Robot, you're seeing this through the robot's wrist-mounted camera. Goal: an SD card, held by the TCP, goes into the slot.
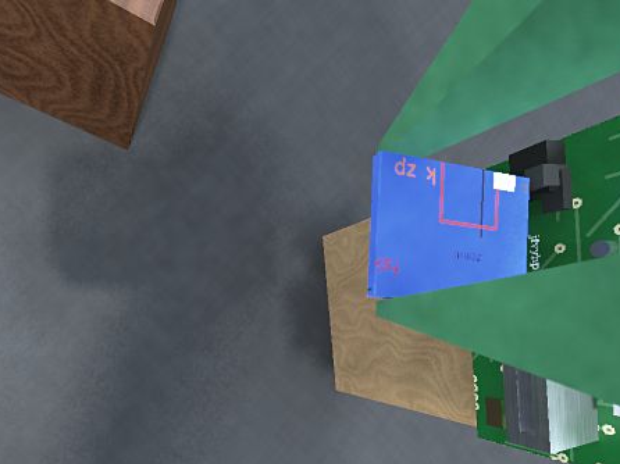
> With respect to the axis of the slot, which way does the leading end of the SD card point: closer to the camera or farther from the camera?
Closer
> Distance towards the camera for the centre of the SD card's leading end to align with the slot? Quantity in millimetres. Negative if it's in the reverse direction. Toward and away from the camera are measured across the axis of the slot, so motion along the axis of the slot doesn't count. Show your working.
Leading end at (522, 244), slot at (523, 373)
Gap along the axis ≈ 2.1 mm
Pushed straight in, it lands at (530, 244)
Its miss has a component of 28.0 px closer to the camera
Scale that way ≈ 5.39 px/mm
Offset = 28.0 / 5.39 = 5.2 mm
Final answer: -5.2
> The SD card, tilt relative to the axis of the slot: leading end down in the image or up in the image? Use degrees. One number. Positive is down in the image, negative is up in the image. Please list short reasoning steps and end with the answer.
Leading end at (522, 244)
30 mm back along its center line: (383, 226)
If it were straight, that would be at (390, 252)
The difference has a component of 29.2 px up in the image
At about 5.96 px/mm, that's 29.2 / 5.96 = 4.9 mm
Its tail end leans asin(4.9 / 30) = 9° that way, so its leading end points down in the image
Final answer: +9
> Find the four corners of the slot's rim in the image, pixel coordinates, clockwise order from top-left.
(512, 311), (526, 310), (534, 436), (519, 432)
